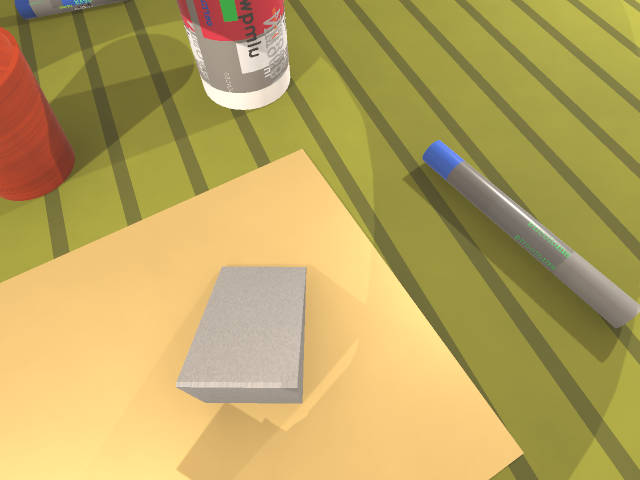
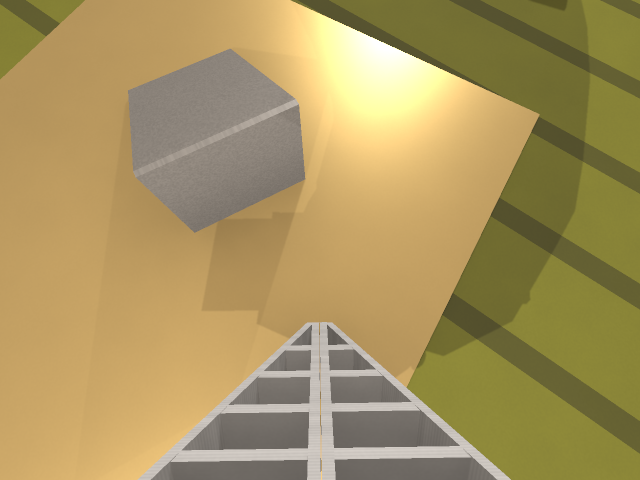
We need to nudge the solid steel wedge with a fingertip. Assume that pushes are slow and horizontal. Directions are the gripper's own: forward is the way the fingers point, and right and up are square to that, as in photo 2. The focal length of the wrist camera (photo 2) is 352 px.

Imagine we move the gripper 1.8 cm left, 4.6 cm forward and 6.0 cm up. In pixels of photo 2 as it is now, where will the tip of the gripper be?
(269, 140)

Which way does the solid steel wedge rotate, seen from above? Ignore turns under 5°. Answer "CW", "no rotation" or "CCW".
CCW

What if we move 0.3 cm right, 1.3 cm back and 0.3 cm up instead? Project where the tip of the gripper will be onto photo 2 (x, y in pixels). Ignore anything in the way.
(331, 357)
